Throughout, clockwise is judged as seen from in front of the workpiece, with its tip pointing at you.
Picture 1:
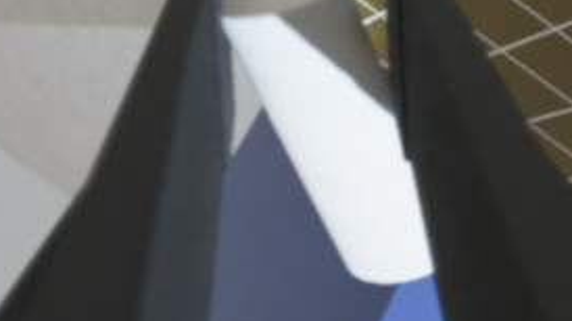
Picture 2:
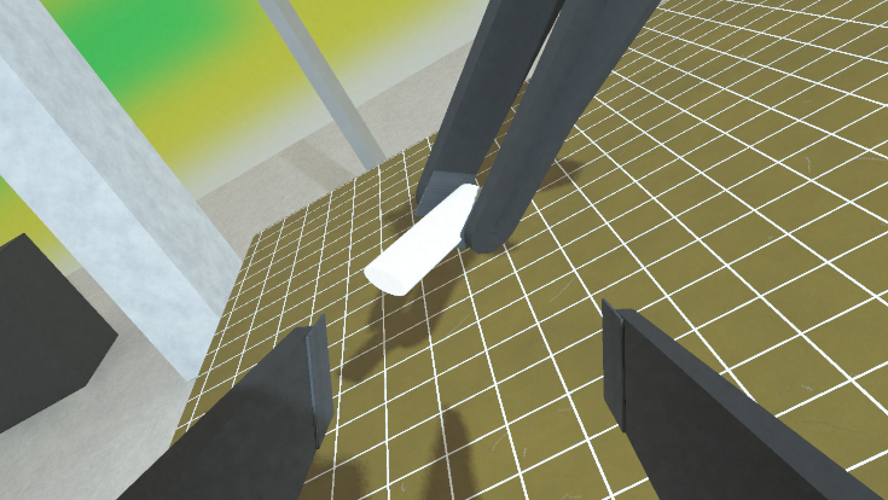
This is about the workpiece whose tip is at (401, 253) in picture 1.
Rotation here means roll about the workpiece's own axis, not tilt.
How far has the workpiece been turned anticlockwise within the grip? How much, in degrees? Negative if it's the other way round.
4
